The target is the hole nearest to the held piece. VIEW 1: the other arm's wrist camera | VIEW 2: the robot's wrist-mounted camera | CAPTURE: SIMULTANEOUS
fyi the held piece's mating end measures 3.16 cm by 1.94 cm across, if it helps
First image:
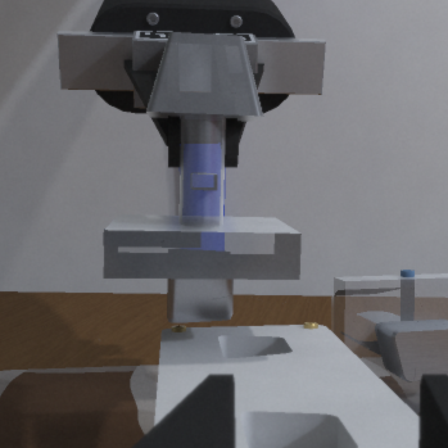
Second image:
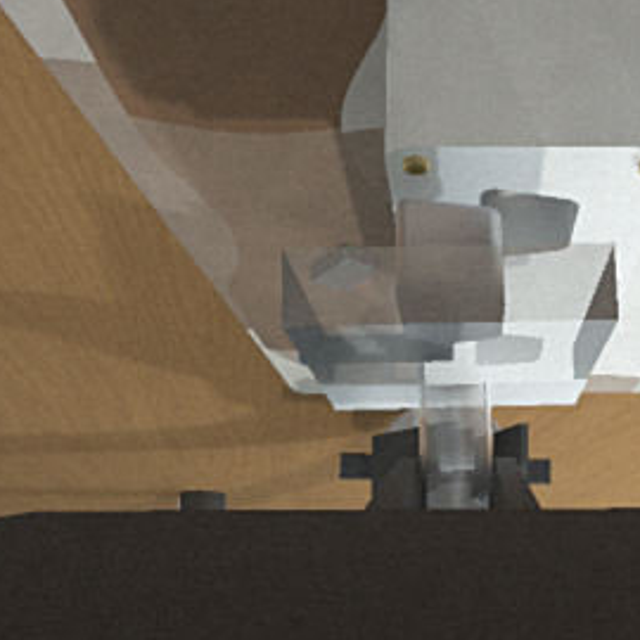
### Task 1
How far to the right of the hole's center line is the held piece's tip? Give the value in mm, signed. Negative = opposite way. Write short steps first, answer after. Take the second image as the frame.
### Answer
Tip at (450, 233), hole at (527, 226)
Gap along the axis ≈ 7.8 mm
Pushed straight in, it lands at (450, 196)
Its miss has a component of 76.2 px to the left
Scale that way ≈ 4.92 px/mm
Offset = 76.2 / 4.92 = 15.5 mm
Final answer: -15.5
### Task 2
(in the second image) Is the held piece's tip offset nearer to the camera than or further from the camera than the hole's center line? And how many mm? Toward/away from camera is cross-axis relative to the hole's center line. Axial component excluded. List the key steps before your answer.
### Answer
The second image: tip at (450, 233), hole at (527, 226)
The first image: tip at (198, 313), hole at (254, 345)
Let g be the gap along the axis, d the offset away from the second image's camera, and s the offset to the right in the second image
s ≈ -15.5 mm
In the second image it looks 0.8 mm out along the axis: 0.9 g + 0.44 d + 0.02 s = 0.8
In the first image it looks 9.9 mm out along the axis: 0.98 g - 0.2 d + 0.03 s = 9.9
Solving: g = 7.8 mm, d = -13.5 mm
Final answer: Nearer, 13.5 mm
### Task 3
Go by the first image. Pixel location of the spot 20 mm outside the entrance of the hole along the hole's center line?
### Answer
(254, 277)
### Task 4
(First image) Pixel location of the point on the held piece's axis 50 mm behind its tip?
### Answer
(202, 150)
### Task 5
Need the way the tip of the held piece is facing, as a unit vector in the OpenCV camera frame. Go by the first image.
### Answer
[-0.03, 1.00, 0.07]
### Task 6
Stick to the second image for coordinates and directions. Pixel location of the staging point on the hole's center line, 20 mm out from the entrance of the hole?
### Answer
(528, 316)
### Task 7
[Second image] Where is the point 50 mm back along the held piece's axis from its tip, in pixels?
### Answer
(457, 488)
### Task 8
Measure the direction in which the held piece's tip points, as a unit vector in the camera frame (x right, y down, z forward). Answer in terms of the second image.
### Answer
[-0.03, -0.99, 0.17]
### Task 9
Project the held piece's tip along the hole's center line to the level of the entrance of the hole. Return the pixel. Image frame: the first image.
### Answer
(198, 338)
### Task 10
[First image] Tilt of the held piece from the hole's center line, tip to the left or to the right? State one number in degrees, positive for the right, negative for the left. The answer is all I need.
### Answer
-1
